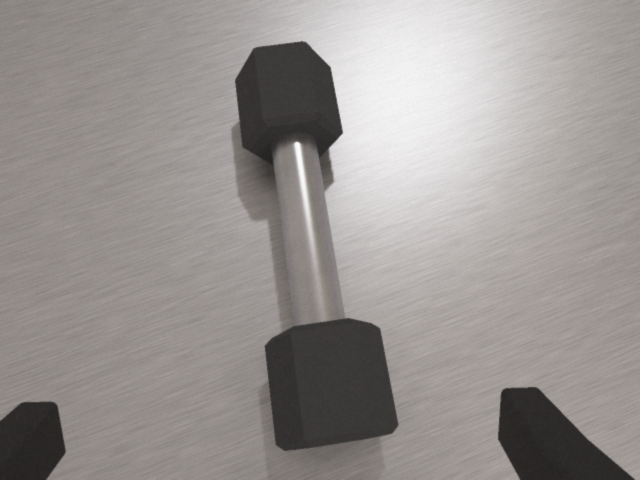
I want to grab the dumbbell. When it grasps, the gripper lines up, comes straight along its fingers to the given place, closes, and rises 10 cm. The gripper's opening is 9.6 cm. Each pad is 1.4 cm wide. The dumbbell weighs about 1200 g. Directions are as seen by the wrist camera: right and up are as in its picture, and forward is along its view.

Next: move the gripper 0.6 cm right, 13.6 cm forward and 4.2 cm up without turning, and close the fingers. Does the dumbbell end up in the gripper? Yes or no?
No

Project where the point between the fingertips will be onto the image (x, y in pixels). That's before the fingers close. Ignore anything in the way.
(313, 234)

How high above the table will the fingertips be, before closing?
3.4 cm

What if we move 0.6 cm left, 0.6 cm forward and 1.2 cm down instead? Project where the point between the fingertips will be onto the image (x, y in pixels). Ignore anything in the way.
(255, 466)

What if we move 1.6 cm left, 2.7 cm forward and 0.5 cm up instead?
(229, 370)

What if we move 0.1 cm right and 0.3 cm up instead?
(285, 408)

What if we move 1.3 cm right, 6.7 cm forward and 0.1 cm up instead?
(332, 351)
